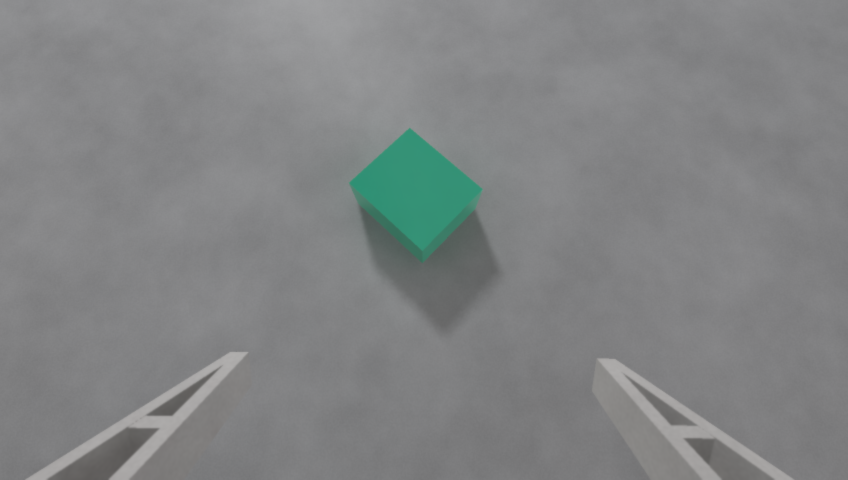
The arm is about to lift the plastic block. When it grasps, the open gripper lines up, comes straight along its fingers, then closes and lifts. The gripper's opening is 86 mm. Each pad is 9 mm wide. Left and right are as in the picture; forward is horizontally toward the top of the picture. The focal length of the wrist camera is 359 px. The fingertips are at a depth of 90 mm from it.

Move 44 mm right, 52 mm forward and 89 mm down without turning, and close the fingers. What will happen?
A finger hits the plastic block on the way in.

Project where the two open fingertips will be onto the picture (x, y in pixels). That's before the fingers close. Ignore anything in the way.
[424, 254] and [586, 257]

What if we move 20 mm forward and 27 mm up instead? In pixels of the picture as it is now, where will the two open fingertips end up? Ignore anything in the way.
[199, 269] and [644, 277]

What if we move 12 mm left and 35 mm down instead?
[263, 362] and [514, 366]

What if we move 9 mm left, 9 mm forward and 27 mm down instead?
[264, 332] and [526, 337]
